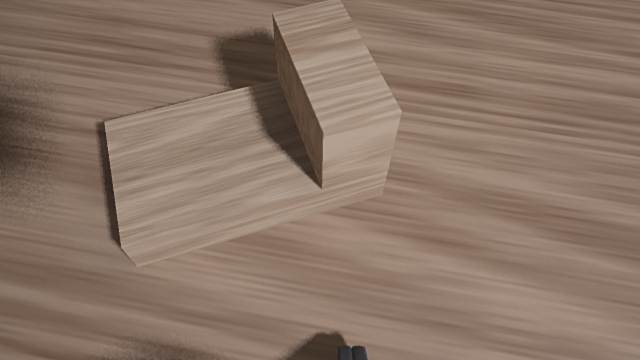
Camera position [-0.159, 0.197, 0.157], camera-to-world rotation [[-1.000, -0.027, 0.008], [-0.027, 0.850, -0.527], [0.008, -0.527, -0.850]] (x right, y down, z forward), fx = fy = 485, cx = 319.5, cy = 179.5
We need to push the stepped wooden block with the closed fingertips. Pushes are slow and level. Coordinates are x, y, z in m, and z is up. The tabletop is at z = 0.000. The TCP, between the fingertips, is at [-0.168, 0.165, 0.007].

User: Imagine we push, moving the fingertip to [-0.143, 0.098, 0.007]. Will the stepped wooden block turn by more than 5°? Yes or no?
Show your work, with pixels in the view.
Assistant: The push goes from [351, 354] to [280, 166].
In the view, it goes mostly up.
The center of mass is at [272, 137]. Projected to the push's height, it's at [274, 152].
The push's line passes through the center of mass.
Pushing up, through the center of mass, slides it with almost no turn.
Answer: No
